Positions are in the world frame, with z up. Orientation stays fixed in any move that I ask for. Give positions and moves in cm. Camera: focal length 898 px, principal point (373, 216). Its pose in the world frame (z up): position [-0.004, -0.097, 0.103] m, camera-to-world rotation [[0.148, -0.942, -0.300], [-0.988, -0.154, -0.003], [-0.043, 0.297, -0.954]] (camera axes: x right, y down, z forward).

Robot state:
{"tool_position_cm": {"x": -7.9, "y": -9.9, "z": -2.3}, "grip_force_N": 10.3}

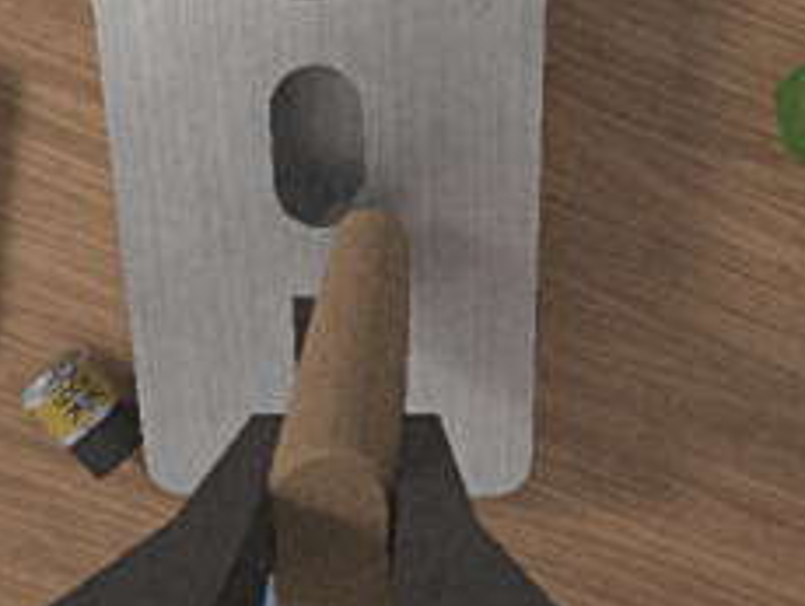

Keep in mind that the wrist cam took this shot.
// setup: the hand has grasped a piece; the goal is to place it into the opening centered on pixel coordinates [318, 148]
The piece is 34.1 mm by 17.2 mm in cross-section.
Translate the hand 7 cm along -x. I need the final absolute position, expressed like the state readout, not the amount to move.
{"x": -14.9, "y": -9.9, "z": -2.3}
